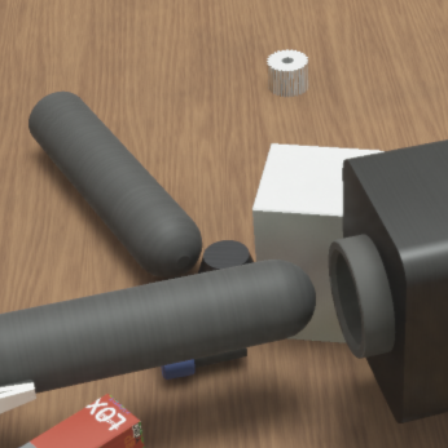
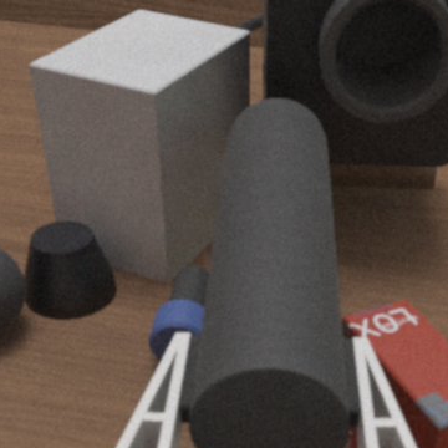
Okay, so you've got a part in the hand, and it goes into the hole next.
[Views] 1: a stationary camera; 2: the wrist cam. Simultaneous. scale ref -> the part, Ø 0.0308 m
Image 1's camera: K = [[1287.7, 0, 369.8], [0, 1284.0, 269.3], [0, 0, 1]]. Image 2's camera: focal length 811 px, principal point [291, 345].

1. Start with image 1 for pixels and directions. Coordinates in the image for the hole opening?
[345, 299]
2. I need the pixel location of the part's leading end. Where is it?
[313, 291]
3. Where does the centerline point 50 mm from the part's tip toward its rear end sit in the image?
[184, 318]
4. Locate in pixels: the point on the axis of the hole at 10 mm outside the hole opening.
[318, 305]
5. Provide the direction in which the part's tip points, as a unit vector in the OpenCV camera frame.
[0.95, -0.20, 0.25]
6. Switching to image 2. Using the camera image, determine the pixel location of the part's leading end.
[277, 129]
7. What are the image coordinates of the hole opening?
[389, 57]
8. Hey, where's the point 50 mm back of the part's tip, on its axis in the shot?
[275, 207]
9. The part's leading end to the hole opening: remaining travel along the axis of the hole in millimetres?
2.3 mm
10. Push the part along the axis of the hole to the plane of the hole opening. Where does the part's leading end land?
[277, 126]
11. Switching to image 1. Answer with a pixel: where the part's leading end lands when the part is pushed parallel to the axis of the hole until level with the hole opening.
[319, 290]
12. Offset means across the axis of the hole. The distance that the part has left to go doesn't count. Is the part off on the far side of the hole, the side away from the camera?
Yes
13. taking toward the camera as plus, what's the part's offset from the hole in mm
-40.5 mm
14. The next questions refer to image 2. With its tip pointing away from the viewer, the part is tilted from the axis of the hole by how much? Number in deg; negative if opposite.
0
